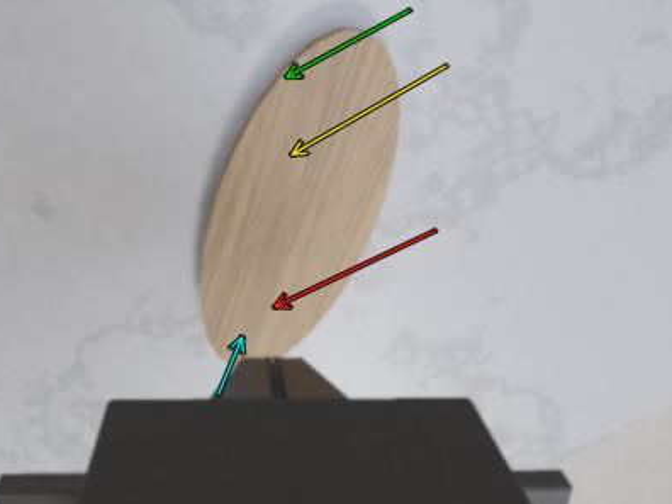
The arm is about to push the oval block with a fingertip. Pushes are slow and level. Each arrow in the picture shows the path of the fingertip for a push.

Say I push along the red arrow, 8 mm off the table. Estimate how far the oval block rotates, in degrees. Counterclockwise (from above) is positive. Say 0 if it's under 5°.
-22
